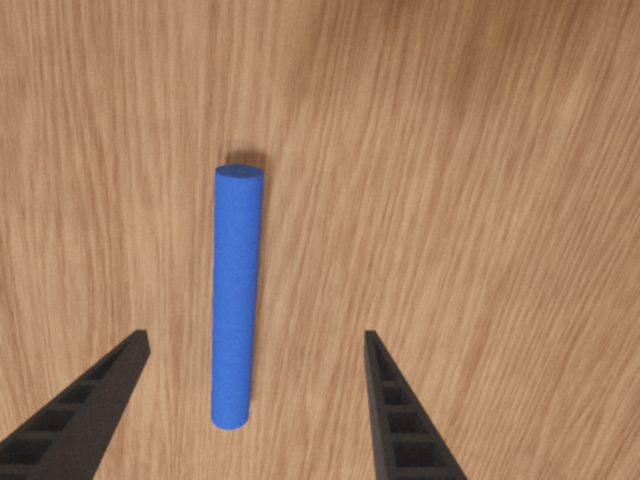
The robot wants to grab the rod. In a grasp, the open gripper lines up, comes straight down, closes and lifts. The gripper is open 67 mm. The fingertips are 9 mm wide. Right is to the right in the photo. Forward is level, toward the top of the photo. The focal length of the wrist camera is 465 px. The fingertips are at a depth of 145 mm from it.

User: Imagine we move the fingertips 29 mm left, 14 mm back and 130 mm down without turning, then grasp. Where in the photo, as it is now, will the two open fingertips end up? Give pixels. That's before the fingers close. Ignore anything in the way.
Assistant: (181, 224) and (296, 224)

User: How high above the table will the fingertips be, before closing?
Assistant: 12 mm

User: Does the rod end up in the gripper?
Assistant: Yes.
